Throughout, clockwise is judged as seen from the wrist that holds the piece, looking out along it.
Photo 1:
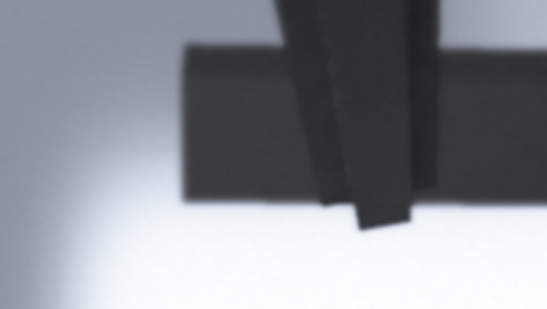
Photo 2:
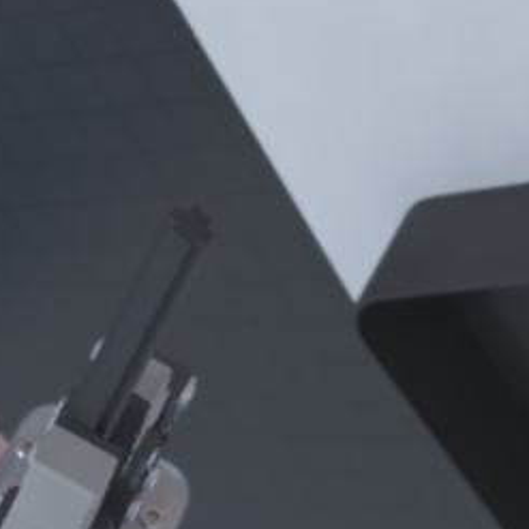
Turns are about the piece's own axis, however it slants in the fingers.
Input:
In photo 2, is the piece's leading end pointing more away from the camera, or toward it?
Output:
Toward

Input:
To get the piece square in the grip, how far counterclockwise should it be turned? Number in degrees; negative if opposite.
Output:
-10

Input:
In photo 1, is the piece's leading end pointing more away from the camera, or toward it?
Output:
Away
